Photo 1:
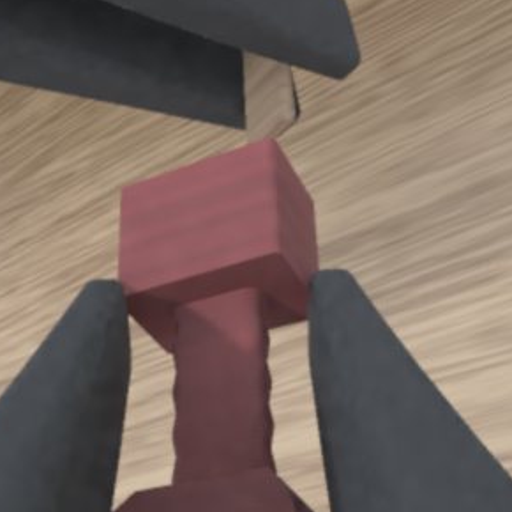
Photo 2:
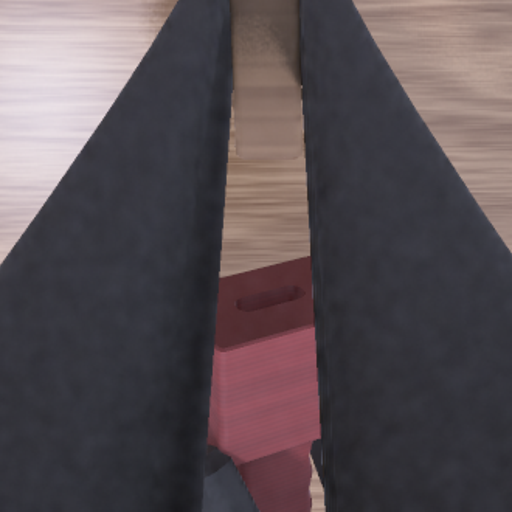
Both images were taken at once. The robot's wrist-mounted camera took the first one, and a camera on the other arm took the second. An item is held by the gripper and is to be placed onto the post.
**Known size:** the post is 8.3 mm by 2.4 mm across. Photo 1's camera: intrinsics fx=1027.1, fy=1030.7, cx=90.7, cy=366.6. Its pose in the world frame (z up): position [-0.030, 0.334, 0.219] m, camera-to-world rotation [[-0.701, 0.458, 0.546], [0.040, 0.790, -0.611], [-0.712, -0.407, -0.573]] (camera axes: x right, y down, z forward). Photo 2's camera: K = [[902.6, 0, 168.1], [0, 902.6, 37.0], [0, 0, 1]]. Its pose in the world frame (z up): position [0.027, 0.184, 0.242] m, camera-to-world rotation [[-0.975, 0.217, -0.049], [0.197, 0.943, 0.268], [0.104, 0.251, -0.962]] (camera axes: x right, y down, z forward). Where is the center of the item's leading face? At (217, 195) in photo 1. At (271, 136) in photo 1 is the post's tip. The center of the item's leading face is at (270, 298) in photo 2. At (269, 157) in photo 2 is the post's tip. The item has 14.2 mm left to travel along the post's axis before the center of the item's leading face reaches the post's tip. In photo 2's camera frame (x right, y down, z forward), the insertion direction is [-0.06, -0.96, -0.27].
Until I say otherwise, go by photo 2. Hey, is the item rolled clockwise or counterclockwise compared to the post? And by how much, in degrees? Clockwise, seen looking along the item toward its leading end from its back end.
Clockwise, 28°
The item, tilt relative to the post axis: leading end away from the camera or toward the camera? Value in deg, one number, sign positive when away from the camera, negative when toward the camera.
-1
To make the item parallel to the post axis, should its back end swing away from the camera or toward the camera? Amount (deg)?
Toward, 1°
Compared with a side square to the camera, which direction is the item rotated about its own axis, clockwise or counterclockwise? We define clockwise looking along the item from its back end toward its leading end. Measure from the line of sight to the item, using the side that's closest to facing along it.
Clockwise
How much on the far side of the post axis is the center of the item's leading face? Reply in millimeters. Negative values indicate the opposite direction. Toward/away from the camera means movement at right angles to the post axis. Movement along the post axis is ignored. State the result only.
-9
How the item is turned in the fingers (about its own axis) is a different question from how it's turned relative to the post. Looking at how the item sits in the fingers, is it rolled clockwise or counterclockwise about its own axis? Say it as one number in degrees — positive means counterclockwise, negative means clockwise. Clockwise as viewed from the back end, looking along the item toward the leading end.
23
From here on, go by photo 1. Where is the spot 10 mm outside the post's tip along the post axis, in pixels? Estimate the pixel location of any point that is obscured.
(274, 195)
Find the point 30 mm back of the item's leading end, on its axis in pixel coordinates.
(222, 422)
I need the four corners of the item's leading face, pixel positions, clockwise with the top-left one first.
(117, 187), (273, 133), (316, 203), (169, 248)
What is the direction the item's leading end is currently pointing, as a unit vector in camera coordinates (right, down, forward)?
[0.04, -0.87, 0.50]
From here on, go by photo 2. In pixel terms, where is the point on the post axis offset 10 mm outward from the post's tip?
(271, 230)
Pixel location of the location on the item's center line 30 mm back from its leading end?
(271, 501)
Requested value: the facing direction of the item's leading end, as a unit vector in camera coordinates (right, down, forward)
[-0.04, -0.96, -0.29]
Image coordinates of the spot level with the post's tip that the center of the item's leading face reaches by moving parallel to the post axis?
(266, 189)
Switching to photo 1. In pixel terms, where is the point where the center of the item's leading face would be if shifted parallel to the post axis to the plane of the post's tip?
(215, 108)
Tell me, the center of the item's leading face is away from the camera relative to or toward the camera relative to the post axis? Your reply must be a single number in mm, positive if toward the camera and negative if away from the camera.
6
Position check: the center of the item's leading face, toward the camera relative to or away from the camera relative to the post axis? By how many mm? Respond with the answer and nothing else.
Toward, 6 mm
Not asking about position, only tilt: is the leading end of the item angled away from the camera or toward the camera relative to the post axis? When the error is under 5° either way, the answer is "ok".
ok
